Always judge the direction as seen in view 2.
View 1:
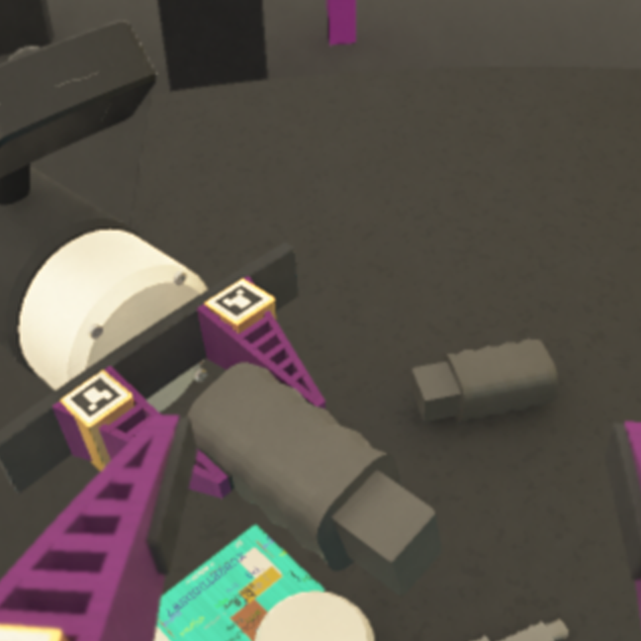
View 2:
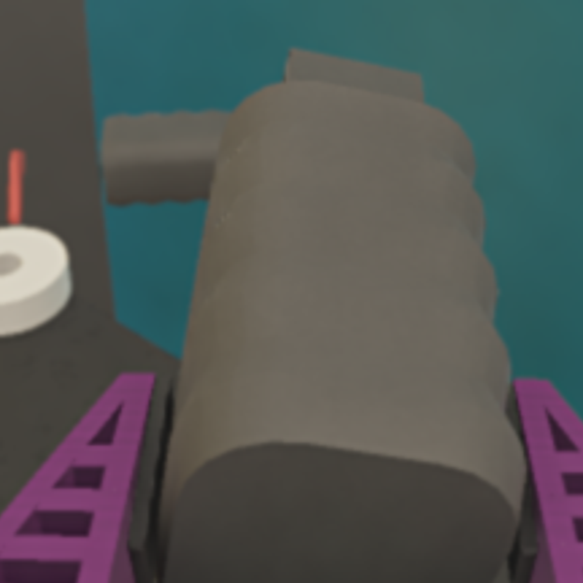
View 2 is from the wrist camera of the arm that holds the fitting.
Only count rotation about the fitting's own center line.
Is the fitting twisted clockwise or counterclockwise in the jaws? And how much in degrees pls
clockwise, 12°

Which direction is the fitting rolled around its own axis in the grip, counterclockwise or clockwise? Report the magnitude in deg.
clockwise, 12°

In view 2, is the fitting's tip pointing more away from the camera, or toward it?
away
